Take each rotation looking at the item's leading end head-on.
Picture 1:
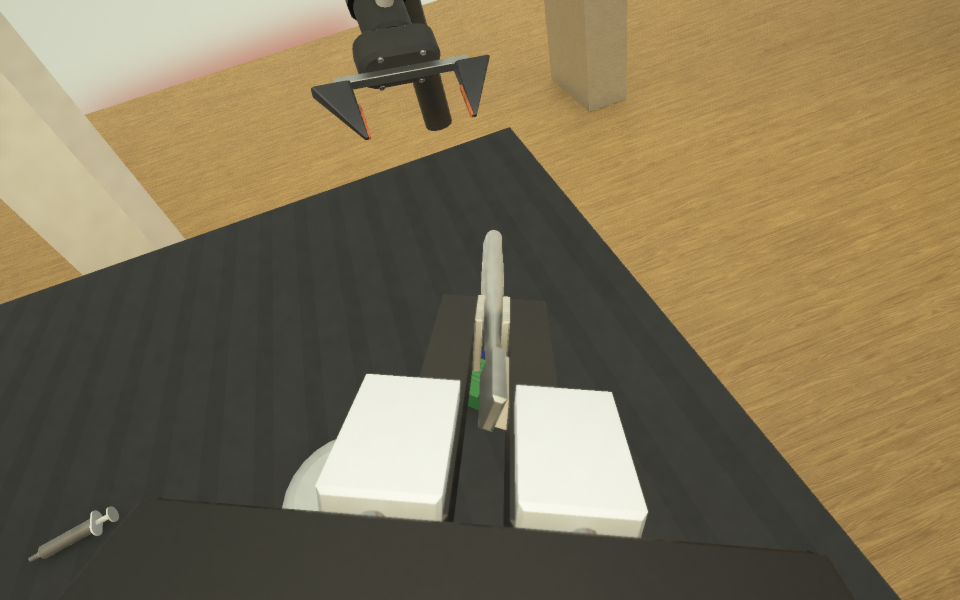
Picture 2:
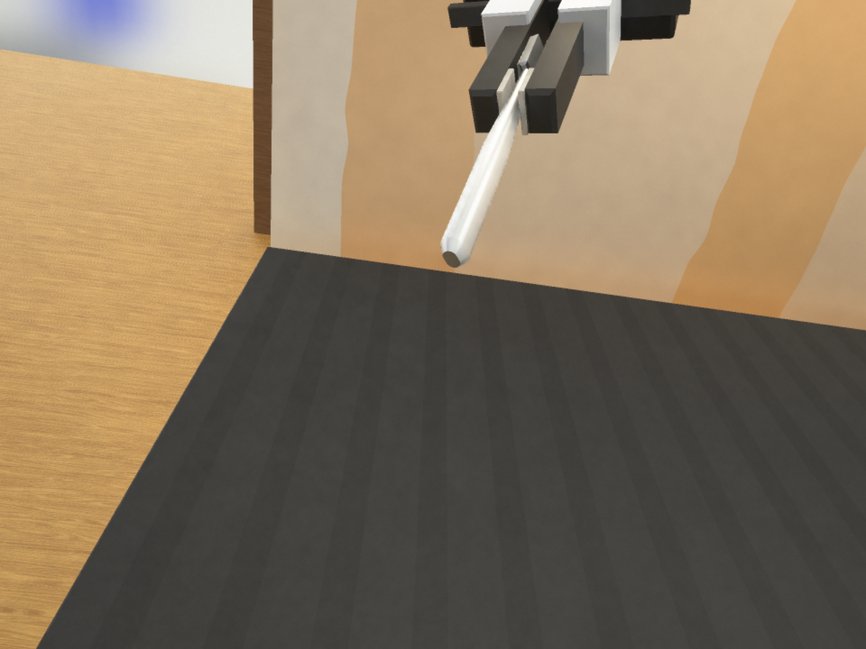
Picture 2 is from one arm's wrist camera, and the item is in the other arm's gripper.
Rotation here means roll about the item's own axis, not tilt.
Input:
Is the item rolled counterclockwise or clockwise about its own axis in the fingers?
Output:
Counterclockwise
